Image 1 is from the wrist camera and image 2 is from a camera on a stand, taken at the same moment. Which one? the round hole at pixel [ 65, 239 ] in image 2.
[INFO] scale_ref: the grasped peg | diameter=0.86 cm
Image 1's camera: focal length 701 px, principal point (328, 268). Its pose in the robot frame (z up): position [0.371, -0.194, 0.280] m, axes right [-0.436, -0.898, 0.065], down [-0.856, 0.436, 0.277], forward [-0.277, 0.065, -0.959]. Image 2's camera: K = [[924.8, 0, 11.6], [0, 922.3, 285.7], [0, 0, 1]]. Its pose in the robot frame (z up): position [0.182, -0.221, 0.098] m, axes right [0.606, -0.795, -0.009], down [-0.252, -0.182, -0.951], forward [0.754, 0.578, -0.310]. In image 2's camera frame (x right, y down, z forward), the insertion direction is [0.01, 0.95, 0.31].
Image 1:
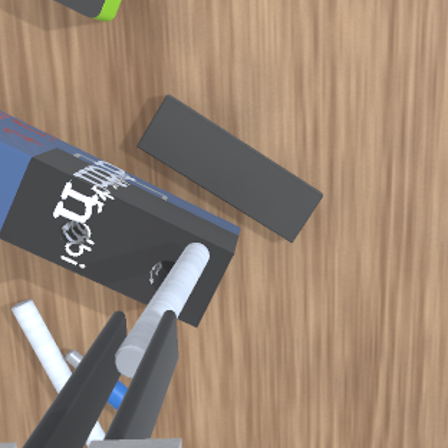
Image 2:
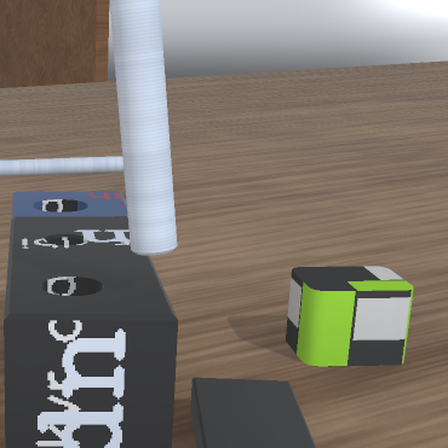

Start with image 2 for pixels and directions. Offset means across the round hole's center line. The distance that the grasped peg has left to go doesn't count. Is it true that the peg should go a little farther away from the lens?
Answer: Yes
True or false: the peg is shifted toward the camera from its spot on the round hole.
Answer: True
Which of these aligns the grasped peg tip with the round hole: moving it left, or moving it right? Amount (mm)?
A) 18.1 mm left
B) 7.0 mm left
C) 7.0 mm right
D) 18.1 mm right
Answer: A
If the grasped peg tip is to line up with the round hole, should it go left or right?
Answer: left
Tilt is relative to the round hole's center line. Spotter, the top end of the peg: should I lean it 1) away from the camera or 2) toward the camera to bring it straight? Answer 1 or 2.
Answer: 2
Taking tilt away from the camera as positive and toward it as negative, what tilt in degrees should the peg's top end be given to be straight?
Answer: -2°
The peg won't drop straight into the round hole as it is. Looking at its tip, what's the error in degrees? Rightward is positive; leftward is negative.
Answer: +6°
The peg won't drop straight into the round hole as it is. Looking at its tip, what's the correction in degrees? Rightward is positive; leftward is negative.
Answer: -6°
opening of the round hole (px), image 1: (73, 234)
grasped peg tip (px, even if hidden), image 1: (197, 254)
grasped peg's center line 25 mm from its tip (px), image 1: (180, 281)
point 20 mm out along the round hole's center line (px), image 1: (55, 249)
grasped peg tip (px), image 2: (154, 250)
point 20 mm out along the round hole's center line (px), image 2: (66, 153)
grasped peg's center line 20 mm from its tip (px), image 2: (145, 142)
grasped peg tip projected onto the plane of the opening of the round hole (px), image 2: (152, 294)
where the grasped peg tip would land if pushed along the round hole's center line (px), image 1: (199, 247)
